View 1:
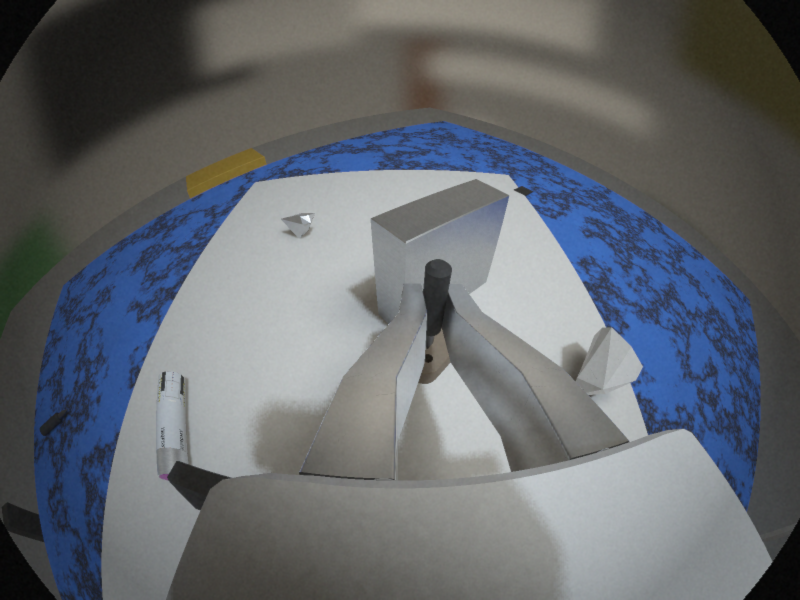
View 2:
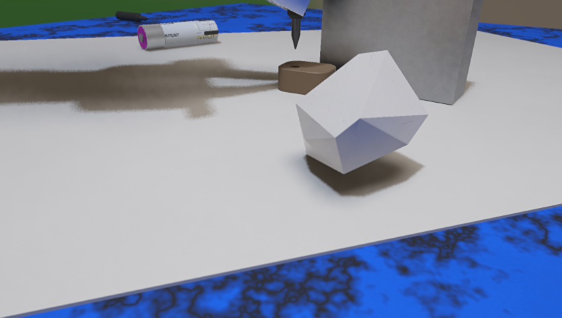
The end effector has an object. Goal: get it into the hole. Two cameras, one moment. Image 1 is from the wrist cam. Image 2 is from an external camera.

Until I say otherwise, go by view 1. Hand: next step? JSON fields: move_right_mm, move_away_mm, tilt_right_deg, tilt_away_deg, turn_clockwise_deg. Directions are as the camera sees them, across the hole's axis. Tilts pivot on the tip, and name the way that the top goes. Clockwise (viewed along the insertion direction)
{"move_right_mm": 1.2, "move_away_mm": -0.1, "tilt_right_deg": 0, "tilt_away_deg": 0, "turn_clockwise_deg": 0}
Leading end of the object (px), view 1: (427, 348)
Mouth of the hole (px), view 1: (428, 358)
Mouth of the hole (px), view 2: (294, 66)
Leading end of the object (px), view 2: (295, 49)
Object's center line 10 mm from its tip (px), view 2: (295, 31)
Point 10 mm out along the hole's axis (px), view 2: (295, 50)
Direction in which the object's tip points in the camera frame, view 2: [-0.02, 0.90, 0.43]
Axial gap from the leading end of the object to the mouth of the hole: 10.3 mm
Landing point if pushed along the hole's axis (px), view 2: (294, 66)
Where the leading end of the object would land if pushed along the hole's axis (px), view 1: (426, 357)
